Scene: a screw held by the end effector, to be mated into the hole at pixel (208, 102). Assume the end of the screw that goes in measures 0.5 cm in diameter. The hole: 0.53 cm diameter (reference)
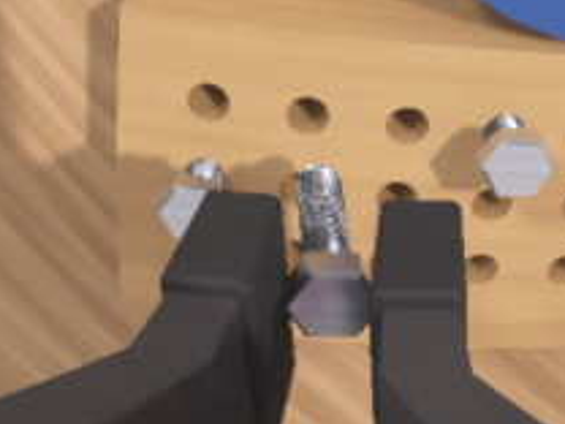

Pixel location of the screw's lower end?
(318, 182)
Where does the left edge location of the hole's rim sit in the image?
(187, 96)
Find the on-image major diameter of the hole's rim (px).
44 px
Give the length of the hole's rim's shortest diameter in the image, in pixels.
37 px
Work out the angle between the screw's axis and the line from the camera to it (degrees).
28.7°
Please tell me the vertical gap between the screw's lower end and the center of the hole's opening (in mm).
10.5 mm
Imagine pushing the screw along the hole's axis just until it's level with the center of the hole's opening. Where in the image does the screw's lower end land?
(322, 138)
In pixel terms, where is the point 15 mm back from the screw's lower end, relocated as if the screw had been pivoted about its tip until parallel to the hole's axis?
(313, 260)
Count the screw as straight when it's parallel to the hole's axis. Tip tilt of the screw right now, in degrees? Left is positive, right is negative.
+4.2°
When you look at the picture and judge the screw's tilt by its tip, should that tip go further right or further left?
The tip should go further right.
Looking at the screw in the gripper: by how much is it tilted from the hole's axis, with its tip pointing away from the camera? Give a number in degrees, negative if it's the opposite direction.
+4.1
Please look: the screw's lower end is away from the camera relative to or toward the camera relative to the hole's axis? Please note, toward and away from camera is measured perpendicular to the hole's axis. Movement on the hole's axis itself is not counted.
Away
